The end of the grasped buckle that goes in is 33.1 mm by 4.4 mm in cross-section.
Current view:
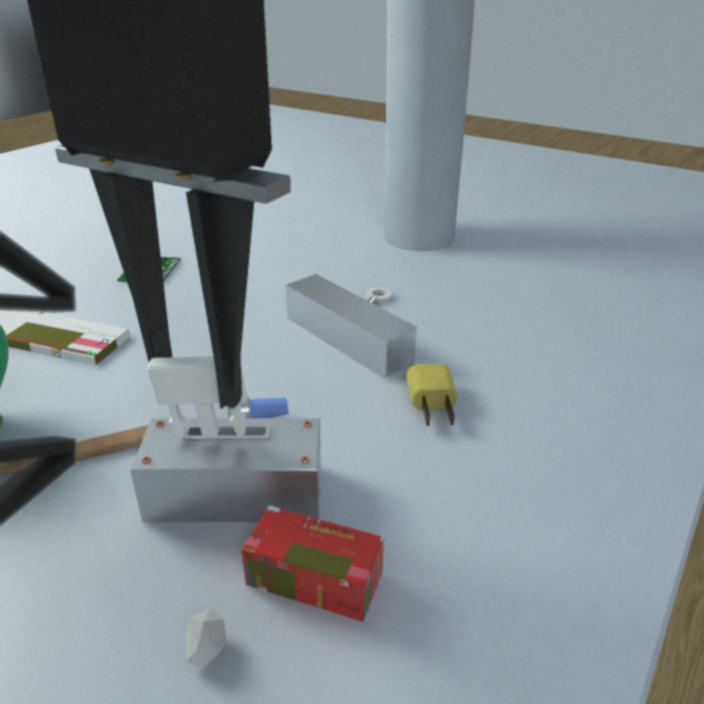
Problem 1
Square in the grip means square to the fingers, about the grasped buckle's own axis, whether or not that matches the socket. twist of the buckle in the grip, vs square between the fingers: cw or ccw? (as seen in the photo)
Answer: ccw
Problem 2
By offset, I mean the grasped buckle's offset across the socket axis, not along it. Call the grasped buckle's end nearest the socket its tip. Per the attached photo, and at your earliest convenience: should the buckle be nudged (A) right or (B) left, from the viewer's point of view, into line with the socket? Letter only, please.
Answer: A
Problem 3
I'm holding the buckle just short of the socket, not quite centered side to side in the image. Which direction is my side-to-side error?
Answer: Leftward.
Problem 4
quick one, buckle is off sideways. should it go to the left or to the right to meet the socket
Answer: to the right
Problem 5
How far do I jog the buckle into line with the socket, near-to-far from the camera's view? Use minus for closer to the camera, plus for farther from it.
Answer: +3.6 mm
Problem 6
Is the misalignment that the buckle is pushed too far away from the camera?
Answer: No
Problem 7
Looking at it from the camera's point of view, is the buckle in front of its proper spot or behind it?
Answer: front
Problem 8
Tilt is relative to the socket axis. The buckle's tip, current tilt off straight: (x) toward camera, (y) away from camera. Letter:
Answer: y
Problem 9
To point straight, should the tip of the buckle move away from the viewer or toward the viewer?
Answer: toward
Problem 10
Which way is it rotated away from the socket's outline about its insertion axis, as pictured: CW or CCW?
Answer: CW
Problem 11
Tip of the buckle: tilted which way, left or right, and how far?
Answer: 5° to the right
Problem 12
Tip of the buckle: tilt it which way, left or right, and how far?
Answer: 5° to the left
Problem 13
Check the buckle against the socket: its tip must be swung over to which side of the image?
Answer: Left
